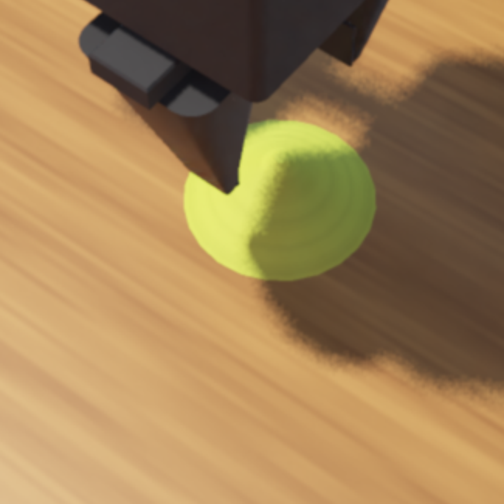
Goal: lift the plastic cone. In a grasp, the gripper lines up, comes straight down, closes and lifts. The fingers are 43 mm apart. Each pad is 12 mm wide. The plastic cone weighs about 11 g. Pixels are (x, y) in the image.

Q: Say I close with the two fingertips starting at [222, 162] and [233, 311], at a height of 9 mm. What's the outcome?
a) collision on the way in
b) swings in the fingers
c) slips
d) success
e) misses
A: a
